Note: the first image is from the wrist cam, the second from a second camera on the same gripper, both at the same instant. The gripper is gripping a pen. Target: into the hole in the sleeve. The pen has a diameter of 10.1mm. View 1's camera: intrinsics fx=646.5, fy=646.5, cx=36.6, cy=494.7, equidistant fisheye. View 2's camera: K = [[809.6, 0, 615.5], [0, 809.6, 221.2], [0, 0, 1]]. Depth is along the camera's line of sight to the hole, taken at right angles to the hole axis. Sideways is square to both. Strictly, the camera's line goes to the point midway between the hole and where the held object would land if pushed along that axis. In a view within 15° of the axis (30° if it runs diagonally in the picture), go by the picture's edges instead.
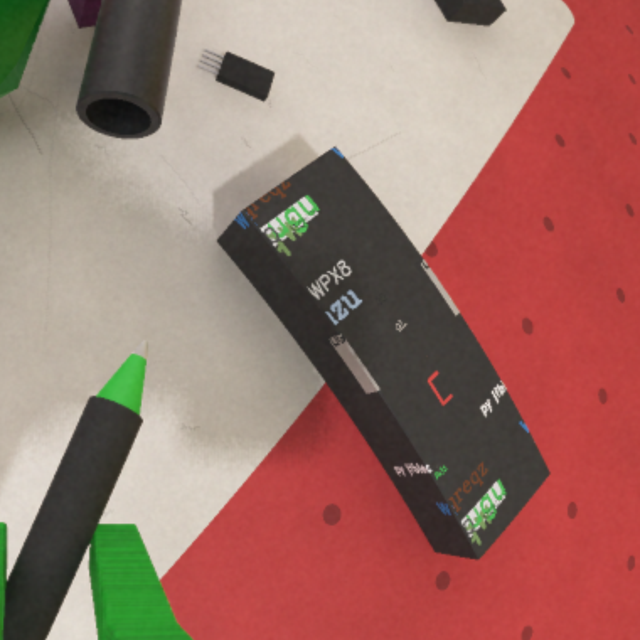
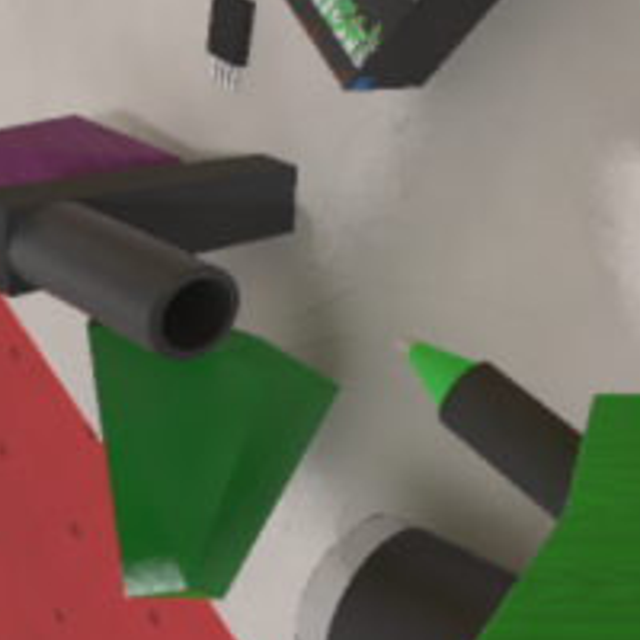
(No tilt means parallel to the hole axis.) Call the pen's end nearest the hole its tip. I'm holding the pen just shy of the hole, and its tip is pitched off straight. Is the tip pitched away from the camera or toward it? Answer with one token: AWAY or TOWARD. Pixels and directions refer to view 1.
AWAY
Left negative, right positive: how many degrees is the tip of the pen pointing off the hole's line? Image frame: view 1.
12°
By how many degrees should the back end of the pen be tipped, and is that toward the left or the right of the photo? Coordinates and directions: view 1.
12°, toward the right.
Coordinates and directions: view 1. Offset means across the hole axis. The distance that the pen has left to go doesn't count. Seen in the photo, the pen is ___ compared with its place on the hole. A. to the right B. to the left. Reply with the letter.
A
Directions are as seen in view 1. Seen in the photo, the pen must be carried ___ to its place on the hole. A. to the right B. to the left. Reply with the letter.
B
